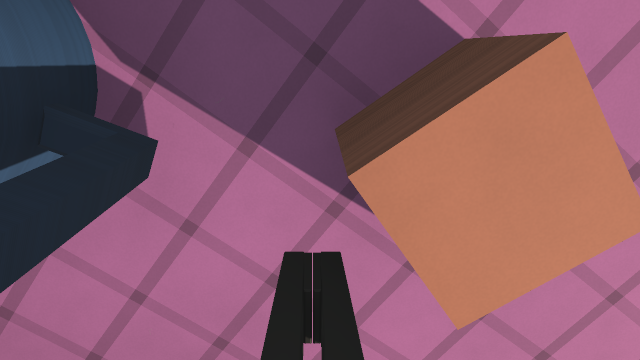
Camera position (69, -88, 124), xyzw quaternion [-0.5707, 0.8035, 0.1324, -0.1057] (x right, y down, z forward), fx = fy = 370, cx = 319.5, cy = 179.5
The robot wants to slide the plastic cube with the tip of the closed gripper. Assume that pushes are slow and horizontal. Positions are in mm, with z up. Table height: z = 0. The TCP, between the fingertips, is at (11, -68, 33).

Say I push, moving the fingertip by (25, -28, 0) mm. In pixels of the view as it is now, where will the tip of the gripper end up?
(382, 167)

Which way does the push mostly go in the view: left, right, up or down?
up

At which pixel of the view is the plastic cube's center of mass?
(461, 167)

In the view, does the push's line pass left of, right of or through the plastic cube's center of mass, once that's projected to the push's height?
Left of it

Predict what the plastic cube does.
It slides, and turns clockwise by about 25° (seen from above).
